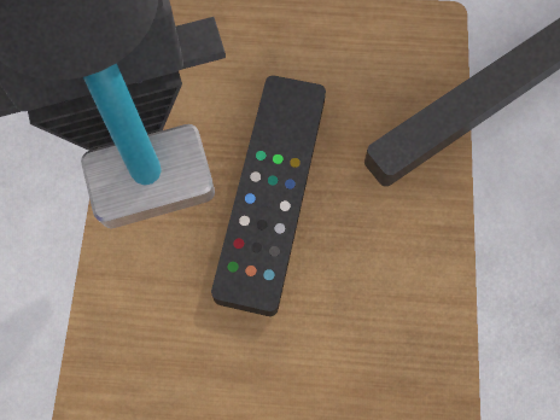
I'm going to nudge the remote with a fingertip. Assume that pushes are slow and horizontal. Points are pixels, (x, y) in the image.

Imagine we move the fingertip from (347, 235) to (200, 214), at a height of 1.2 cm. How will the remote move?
It slides, and turns clockwise by about 45° (seen from above).
